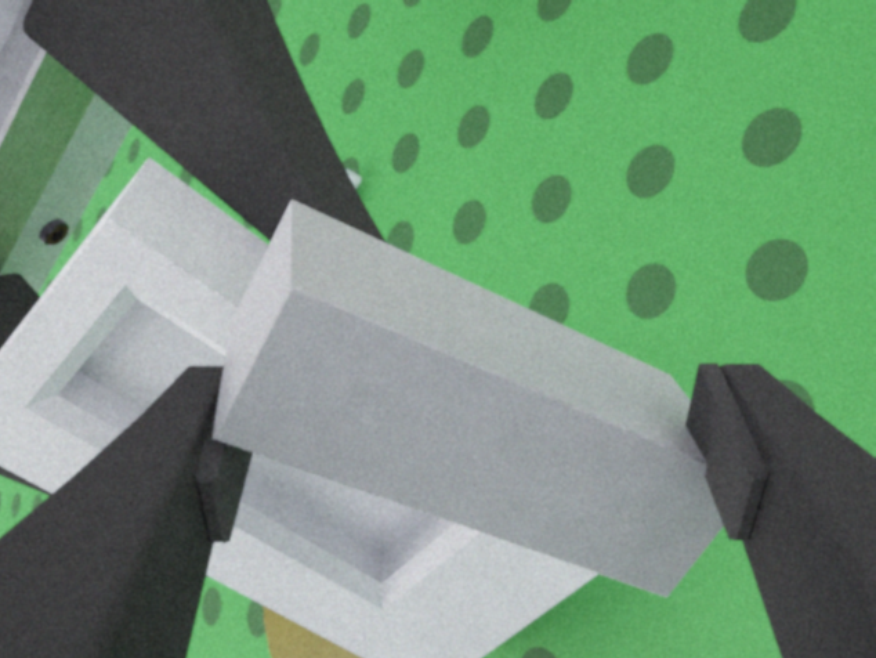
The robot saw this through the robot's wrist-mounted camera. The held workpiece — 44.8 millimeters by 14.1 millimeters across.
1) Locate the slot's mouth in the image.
x=272, y=469
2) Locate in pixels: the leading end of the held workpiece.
x=462, y=350
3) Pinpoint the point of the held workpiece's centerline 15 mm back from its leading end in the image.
x=492, y=430
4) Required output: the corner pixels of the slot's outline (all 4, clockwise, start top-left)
x=132, y=308, x=467, y=525, x=381, y=595, x=50, y=406
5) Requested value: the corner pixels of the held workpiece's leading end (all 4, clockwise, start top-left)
x=291, y=198, x=669, y=374, x=599, y=472, x=229, y=324
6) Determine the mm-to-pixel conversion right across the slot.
8.8
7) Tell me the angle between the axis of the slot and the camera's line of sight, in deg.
42
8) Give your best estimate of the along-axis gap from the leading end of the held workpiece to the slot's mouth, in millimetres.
2
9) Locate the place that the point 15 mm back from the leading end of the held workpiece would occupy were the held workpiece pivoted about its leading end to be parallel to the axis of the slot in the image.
x=474, y=444
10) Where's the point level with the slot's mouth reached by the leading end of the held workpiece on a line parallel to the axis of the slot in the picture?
x=461, y=339
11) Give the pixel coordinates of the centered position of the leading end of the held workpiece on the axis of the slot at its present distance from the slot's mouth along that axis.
x=269, y=482
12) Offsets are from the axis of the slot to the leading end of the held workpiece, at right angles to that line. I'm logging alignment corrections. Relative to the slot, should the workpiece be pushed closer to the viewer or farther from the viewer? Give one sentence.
It should be pushed farther from the viewer.
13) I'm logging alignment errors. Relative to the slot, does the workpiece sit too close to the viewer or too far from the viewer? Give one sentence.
It sits too close to the viewer.
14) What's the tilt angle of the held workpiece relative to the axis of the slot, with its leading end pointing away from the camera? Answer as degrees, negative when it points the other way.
6
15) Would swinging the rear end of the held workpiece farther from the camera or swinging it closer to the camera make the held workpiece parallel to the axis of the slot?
farther
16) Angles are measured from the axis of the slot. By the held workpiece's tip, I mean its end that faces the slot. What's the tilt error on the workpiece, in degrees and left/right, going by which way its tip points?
6° left
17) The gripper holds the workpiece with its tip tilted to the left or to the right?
The tip is tilted to the left.
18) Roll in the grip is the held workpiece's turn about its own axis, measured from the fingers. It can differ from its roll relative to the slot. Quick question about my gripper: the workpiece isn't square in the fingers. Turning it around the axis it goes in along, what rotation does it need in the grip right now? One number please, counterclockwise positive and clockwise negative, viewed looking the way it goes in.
29°
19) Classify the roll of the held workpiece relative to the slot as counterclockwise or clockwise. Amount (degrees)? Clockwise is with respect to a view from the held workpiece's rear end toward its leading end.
13 degrees counterclockwise
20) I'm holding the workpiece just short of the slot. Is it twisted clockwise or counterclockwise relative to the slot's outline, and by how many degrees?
Counterclockwise, 13 degrees.
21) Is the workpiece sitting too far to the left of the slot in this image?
No
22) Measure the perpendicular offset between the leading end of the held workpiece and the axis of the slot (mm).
28
